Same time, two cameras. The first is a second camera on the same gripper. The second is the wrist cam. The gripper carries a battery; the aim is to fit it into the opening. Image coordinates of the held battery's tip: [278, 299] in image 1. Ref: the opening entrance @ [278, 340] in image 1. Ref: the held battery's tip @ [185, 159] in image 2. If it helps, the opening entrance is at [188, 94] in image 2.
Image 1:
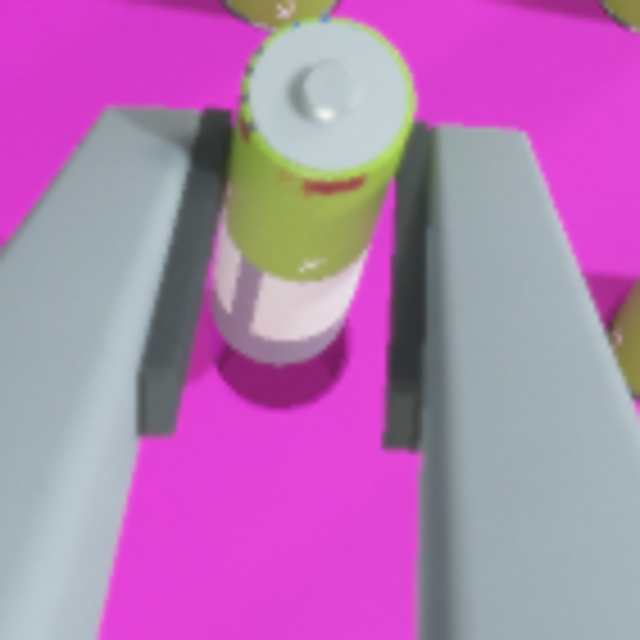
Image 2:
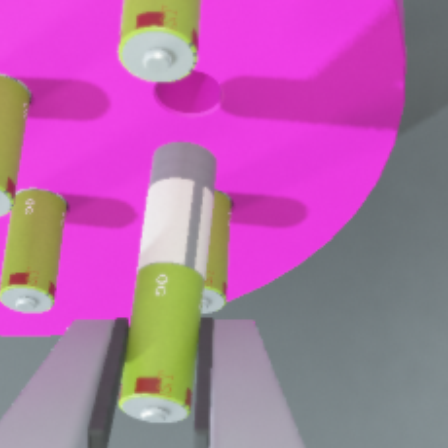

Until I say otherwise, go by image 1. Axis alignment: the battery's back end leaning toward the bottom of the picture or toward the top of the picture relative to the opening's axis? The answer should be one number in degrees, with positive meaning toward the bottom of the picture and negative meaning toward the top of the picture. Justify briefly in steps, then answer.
Tip at [278, 299]
30 mm back along its center line: [309, 171]
If it were straight, that would be at [285, 183]
The difference has a component of 13.2 px toward the top of the picture
At about 14.72 px/mm, that's 13.2 / 14.72 = 0.9 mm
Its back end leans asin(0.9 / 30) = 2° that way, so its tip points toward the bottom of the picture
=> -2

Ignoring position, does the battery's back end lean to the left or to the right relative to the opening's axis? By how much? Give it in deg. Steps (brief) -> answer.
Tip at [278, 299]
30 mm back along its center line: [309, 171]
If it were straight, that would be at [285, 183]
The difference has a component of 24.0 px to the right
At about 15.43 px/mm, that's 24.0 / 15.43 = 1.6 mm
Its back end leans asin(1.6 / 30) = 3° that way, so its tip points to the left
=> 3° right
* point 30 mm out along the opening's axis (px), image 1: [284, 240]
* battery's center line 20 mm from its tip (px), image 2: [172, 266]
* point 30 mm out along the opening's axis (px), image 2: [178, 245]
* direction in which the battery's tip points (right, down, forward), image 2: [0.09, -0.90, 0.42]
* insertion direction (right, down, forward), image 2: [0.04, -0.89, 0.45]
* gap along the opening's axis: 13.4 mm
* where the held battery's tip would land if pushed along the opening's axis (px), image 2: [189, 94]
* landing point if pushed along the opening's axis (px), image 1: [276, 340]
